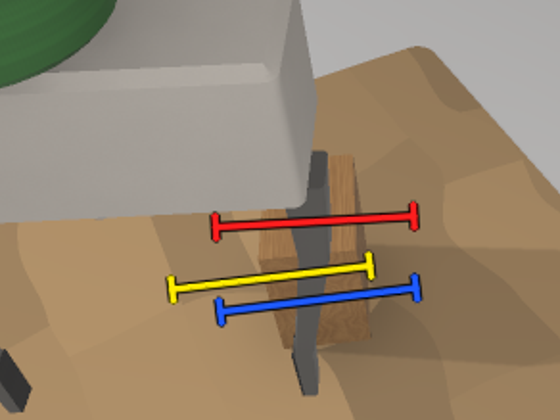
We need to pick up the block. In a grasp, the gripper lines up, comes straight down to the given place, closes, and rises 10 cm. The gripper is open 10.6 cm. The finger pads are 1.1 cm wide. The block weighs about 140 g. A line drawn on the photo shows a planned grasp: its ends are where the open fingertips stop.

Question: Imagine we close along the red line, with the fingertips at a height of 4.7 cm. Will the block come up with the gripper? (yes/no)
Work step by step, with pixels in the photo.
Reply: Open fingertips: (215, 227) and (413, 216)
Way in: clear.
The fingers overlap it by 2.6 cm from their tips.
Width at the pads: 4.6 cm
Once gripped, the pads press on it head-on.
Weight: about 140 g
Center of mass: (318, 251), 1.2 cm horizontally from the middle of where it's gripped
The pads can hold that.
Answer: yes
